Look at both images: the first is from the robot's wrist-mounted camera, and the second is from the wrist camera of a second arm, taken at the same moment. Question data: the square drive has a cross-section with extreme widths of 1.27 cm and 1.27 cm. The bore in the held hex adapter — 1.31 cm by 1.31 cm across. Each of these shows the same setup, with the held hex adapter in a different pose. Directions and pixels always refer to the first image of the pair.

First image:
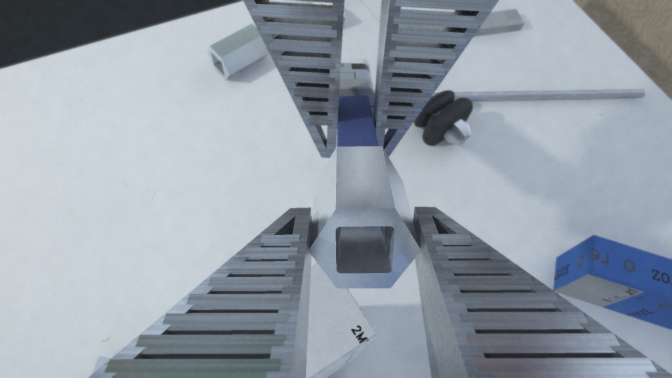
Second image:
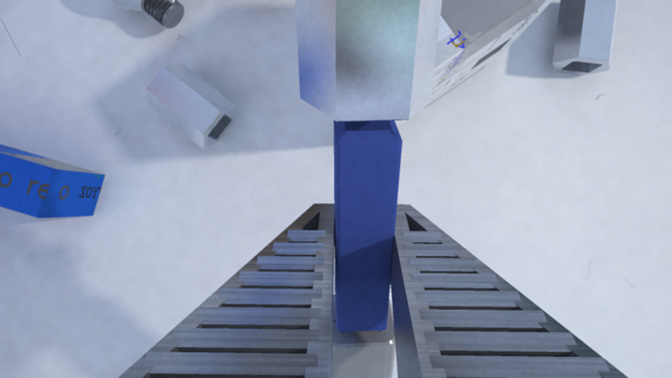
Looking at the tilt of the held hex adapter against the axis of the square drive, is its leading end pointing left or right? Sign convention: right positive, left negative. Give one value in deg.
0
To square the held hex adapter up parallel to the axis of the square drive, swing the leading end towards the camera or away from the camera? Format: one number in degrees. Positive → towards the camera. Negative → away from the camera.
0
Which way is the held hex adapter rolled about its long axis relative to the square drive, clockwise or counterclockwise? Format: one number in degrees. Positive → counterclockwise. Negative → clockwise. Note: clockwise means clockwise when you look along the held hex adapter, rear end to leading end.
0
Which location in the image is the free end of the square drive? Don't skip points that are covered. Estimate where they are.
(358, 169)
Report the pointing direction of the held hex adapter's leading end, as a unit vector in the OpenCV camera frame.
[0.01, -0.48, 0.88]

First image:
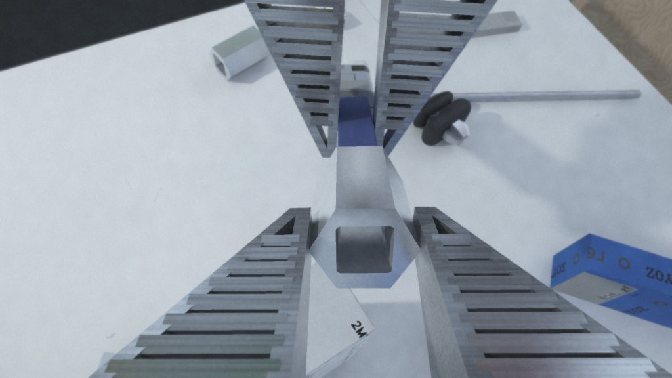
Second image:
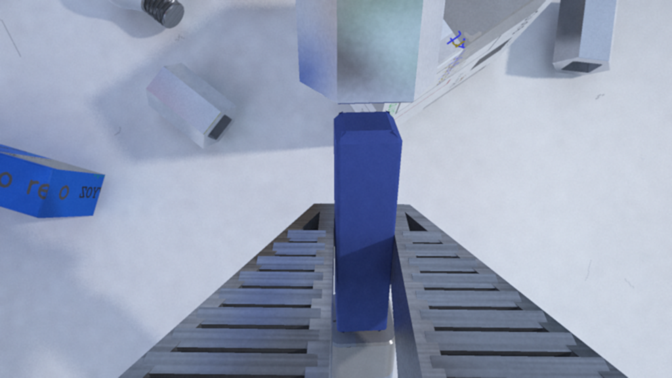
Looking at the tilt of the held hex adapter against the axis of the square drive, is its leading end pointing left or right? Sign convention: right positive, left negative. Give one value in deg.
0
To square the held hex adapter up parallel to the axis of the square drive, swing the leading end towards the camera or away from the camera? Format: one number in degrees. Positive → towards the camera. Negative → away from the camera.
0
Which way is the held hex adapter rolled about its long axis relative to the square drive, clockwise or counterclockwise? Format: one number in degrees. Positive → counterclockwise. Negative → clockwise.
0
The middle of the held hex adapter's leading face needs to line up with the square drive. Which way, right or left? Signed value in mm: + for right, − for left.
0.0
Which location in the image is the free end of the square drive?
(358, 169)
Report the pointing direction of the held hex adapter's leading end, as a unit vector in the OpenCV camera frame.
[0.01, -0.48, 0.88]

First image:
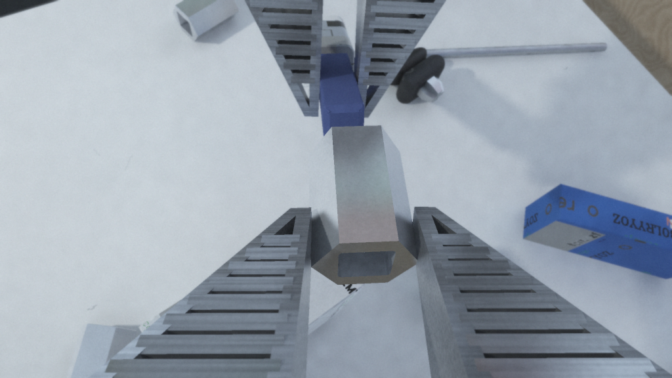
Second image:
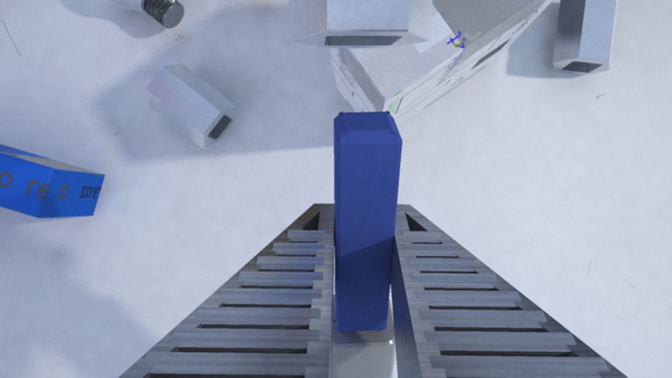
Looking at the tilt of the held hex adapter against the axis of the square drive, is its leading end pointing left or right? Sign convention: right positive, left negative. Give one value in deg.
+5
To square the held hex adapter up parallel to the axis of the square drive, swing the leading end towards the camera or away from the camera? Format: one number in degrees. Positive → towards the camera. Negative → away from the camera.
-21
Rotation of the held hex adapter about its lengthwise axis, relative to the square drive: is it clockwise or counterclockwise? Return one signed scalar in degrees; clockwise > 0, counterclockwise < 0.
0
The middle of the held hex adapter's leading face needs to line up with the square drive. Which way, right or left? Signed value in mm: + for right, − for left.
-1.2
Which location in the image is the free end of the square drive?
(344, 126)
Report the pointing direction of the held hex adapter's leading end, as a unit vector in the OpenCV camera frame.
[-0.05, -0.82, 0.57]

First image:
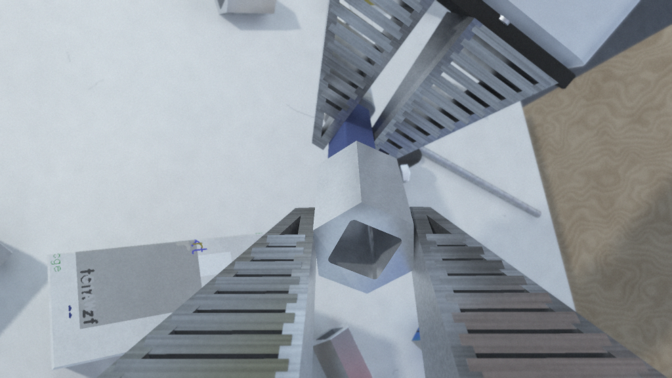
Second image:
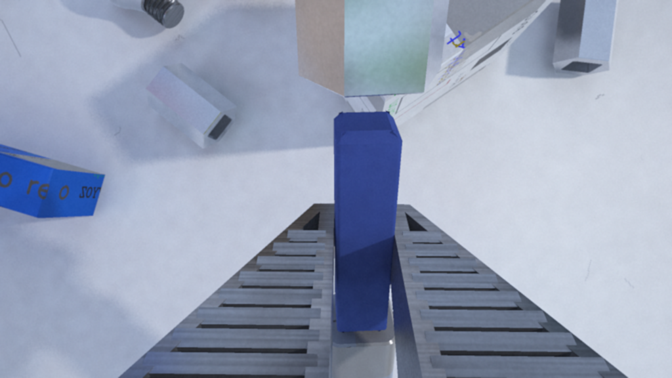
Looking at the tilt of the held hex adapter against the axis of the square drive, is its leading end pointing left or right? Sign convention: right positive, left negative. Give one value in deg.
0
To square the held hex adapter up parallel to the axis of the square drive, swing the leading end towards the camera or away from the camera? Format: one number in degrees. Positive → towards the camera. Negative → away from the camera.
0
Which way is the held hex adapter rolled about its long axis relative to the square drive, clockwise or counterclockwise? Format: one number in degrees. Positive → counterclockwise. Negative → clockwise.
+4
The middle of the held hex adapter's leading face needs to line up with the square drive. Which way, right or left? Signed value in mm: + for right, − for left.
-1.9
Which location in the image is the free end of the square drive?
(352, 173)
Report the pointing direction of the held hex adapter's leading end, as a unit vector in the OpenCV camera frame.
[0.01, -0.48, 0.88]

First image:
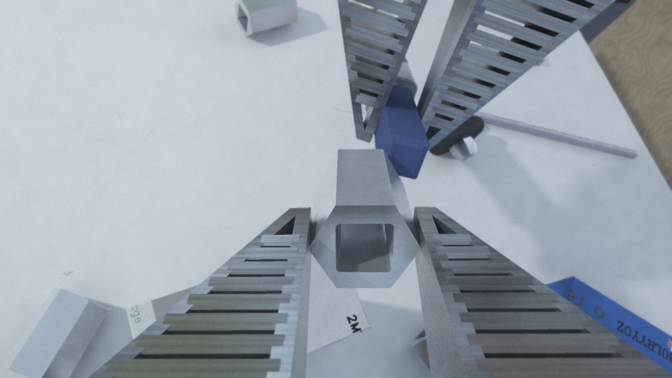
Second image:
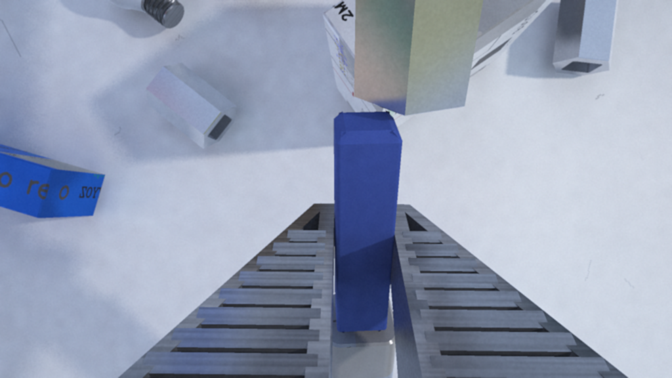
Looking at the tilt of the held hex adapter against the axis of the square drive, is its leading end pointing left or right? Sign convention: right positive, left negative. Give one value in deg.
-2
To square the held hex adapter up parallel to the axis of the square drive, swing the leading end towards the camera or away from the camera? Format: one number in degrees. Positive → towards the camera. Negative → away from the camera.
+3
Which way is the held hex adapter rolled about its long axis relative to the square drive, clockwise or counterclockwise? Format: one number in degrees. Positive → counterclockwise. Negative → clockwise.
+14
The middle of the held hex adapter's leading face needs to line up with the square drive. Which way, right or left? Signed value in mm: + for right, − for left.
+13.4
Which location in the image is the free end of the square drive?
(403, 159)
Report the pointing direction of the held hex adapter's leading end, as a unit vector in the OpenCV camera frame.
[0.02, -0.44, 0.90]
